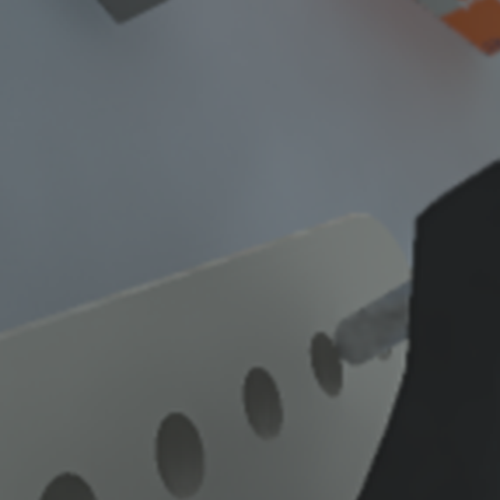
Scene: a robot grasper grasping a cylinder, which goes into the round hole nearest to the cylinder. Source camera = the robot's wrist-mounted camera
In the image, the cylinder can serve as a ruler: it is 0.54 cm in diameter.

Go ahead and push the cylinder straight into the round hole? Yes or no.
No. Tilt the cylinder's rear end 5 degrees toward the bottom of the picture and 21 degrees away from the viewer, pivoting on its tip. Move the cylinder 1.2 mm toward the bottom of the picture. Then guide it straight in.
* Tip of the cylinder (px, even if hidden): x=350, y=342
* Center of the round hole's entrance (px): x=327, y=363
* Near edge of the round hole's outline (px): x=312, y=369
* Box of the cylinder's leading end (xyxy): [335, 322, 366, 363]
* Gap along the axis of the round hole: 3.4 mm
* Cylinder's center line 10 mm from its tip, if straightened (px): x=425, y=312
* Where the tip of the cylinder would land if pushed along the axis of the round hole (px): x=325, y=352
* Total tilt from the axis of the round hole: 22 degrees
